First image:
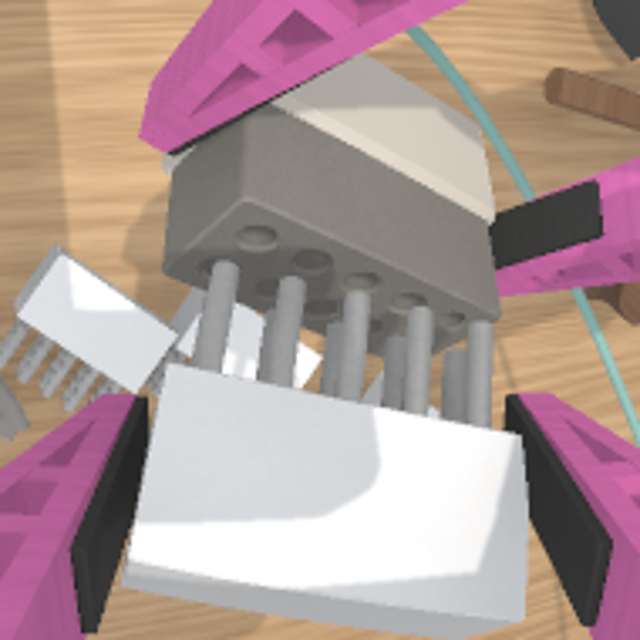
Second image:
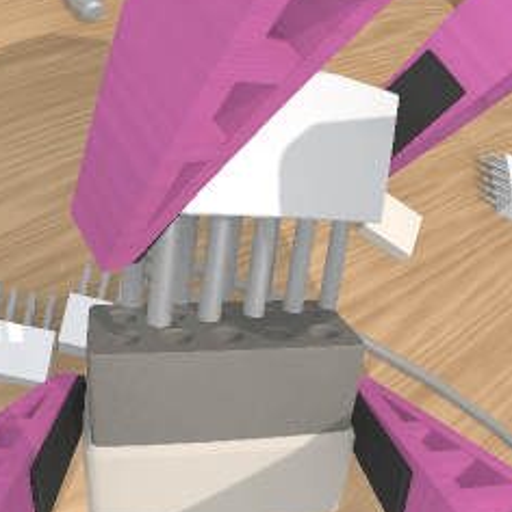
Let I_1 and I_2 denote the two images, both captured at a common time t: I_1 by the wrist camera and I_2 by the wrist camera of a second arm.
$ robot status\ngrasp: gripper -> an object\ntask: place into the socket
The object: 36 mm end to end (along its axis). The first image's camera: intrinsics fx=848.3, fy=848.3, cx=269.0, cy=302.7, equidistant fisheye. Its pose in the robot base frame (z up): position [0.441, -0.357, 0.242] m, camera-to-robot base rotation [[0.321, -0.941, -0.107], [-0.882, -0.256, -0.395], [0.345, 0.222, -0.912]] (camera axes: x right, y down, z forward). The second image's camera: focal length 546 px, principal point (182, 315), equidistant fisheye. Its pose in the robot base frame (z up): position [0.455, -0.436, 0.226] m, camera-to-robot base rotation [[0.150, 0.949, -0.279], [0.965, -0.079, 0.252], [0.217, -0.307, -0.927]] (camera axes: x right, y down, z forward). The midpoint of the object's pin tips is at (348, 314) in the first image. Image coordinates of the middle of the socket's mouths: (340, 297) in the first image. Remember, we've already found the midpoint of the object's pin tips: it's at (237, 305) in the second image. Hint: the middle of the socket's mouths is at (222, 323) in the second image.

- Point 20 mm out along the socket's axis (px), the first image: (345, 442)
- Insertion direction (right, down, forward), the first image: [0.01, -0.85, 0.52]
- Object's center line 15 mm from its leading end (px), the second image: (249, 209)
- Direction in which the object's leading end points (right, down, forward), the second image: [-0.10, 0.95, 0.31]
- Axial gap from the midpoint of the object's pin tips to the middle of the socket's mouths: 4.3 mm
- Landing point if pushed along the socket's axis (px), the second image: (235, 331)
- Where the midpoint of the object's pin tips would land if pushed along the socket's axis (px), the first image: (346, 284)
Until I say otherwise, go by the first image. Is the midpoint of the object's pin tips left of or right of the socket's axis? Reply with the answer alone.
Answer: Right
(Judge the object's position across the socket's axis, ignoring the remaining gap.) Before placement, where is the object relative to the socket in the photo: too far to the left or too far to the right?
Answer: It's too far to the right.
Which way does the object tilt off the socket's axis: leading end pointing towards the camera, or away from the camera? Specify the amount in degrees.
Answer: 0.6° towards
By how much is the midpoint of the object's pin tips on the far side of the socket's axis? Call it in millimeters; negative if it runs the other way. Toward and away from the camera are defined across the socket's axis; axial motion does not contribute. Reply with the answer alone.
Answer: -3.0
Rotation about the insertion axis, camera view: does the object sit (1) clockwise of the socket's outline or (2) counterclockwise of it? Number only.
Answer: 2
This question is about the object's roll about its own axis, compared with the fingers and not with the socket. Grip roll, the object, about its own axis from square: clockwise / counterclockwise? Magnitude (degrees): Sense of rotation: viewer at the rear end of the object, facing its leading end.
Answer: 13.3° clockwise
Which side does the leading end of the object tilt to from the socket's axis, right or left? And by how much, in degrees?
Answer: 7.1° right
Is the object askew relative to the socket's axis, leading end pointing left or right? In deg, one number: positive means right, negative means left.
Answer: 7.1
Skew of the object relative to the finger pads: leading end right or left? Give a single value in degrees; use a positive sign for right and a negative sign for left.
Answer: 7.2
